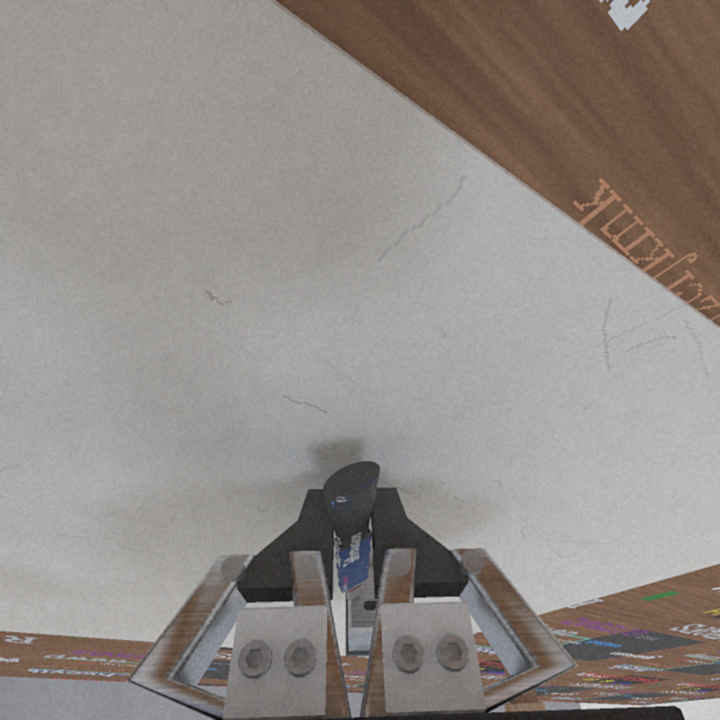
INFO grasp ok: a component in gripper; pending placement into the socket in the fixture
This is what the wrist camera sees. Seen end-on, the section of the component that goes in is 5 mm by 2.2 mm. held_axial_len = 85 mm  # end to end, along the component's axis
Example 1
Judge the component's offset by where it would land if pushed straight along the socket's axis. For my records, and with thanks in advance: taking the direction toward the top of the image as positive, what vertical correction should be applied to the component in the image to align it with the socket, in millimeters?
-3 mm

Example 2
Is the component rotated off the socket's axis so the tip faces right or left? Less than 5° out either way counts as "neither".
neither

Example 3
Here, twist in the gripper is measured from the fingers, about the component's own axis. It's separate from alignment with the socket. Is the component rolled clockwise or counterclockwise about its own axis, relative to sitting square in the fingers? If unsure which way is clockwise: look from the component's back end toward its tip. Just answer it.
counterclockwise

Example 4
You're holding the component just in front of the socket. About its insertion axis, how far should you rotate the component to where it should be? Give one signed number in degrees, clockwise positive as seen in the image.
+26°

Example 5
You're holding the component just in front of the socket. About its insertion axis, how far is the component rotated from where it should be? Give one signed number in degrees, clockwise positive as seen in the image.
-26°

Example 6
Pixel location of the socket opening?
[372, 605]

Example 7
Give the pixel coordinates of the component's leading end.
[353, 594]

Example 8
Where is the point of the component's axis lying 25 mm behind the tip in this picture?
[353, 571]

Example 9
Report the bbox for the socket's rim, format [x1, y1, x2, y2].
[363, 600, 380, 610]

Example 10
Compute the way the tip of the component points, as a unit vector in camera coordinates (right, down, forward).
[-0.01, 0.67, 0.74]

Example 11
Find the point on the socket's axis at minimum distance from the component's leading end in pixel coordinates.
[372, 603]

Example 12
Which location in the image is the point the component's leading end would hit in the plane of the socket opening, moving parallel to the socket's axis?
[353, 596]

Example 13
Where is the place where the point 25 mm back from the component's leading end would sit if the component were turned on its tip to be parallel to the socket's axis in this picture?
[353, 571]
